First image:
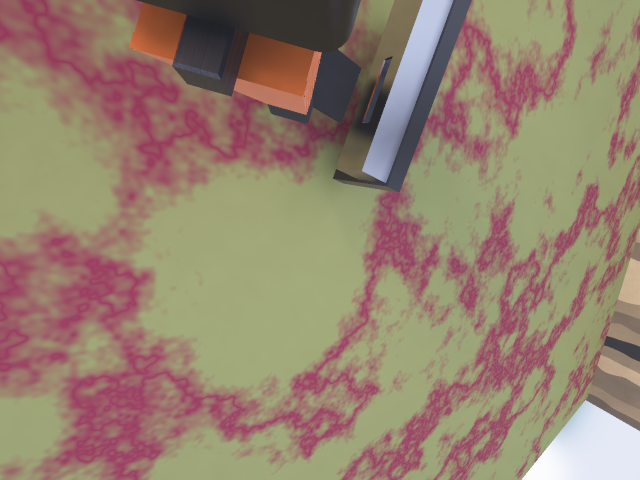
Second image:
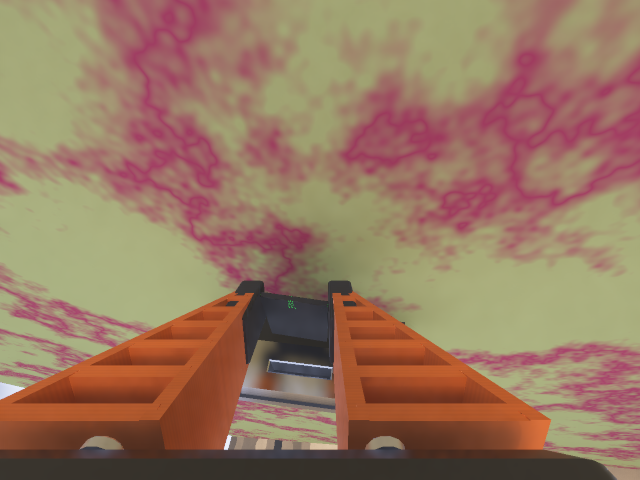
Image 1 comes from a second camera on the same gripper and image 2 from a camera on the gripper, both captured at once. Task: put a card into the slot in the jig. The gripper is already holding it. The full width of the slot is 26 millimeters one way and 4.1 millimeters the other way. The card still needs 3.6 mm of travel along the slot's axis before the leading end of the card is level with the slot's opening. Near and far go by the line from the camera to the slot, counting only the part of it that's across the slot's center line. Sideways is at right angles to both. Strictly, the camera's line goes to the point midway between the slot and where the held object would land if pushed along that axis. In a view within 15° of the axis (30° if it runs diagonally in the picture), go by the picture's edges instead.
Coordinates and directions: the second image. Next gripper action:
Twist the card 2° counterclockwise, as seen from its tail end. Shift the card 2 mm left and 13 mm to the near side. Then slide it straight in.
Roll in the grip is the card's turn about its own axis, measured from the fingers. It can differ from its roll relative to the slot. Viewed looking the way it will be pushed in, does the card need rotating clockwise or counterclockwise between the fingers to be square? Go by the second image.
counterclockwise
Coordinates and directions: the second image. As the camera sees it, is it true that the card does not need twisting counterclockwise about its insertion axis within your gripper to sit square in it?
No
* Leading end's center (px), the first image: (350, 96)
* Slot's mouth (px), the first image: (376, 90)
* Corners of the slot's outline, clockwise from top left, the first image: (384, 60), (391, 57), (368, 121), (362, 122)
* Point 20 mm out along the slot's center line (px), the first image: (339, 62)
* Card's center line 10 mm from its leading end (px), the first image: (332, 84)
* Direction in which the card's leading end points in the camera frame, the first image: [0.80, 0.22, 0.55]
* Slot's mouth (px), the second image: (299, 369)
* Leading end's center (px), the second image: (299, 335)
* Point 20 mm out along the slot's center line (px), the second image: (296, 353)
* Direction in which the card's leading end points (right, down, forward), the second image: [0.00, 0.65, 0.76]
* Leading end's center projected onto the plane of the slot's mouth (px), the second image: (300, 338)
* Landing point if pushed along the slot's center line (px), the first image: (356, 100)
